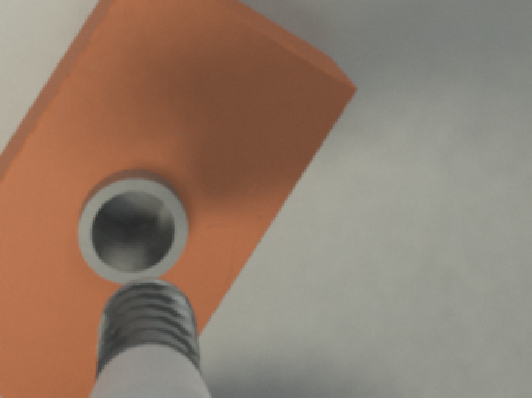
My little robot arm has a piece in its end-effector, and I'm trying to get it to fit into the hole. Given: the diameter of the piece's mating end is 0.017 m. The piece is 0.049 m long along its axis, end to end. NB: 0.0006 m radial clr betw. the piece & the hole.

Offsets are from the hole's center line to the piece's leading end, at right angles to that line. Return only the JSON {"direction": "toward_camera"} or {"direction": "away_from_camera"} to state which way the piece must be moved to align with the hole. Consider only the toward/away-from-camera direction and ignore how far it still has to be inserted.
{"direction": "away_from_camera"}
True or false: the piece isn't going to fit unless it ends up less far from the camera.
False
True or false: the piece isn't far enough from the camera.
True
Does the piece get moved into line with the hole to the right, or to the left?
left
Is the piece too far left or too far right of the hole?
right
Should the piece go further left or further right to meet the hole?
left
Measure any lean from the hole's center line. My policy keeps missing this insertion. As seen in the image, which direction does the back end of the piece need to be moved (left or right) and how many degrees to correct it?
Right, 3 degrees
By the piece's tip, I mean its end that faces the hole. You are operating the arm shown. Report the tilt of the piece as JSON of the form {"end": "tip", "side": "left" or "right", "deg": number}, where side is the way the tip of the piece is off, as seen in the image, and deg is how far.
{"end": "tip", "side": "right", "deg": 3}
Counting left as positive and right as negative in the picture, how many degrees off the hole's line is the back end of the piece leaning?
3°
